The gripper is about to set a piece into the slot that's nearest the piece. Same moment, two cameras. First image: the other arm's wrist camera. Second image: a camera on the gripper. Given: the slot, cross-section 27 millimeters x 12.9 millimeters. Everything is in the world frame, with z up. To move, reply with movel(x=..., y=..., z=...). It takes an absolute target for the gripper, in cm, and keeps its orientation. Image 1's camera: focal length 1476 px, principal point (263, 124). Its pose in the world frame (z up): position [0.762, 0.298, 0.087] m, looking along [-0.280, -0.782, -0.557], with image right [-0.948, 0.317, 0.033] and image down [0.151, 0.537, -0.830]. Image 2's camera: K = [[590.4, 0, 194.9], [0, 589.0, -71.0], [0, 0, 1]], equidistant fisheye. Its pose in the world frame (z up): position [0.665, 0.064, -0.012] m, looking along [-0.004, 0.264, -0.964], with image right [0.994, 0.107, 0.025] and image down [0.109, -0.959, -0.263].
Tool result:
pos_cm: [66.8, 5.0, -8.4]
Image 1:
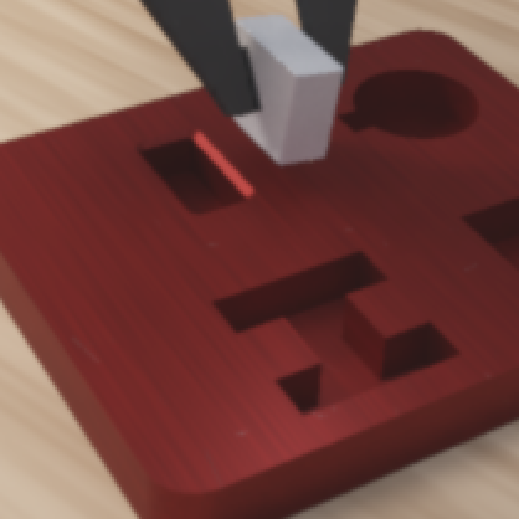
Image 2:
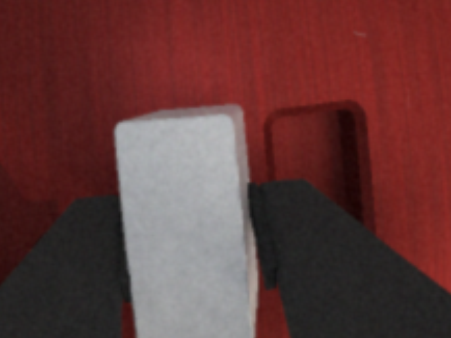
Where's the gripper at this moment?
[66.8, 5.0, -8.4]

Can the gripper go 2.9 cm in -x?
movel(x=63.9, y=5.0, z=-8.4)

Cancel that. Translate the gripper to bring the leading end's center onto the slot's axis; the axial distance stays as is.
movel(x=68.6, y=5.0, z=-8.4)
